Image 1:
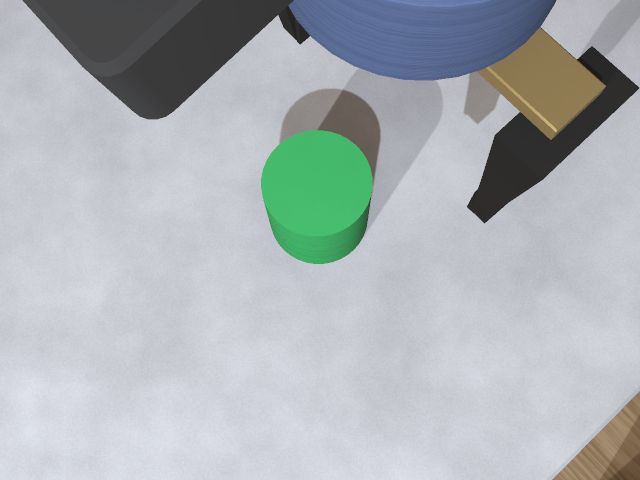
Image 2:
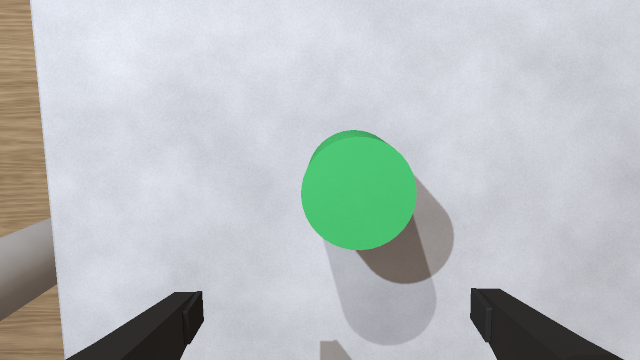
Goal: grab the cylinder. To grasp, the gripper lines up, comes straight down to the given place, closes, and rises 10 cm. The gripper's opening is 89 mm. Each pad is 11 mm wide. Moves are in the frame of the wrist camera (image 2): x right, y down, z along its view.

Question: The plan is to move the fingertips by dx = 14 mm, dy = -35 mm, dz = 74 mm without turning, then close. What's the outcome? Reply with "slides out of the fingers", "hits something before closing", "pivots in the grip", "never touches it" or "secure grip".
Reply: secure grip

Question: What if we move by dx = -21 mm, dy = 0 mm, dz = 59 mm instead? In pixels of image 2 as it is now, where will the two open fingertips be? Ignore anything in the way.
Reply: (187, 272) and (383, 270)

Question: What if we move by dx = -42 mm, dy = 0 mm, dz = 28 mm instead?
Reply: (112, 287) and (338, 284)

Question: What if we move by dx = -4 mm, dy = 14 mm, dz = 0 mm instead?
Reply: (192, 347) and (458, 345)

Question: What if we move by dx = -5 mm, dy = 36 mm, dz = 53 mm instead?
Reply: (220, 356) and (422, 354)
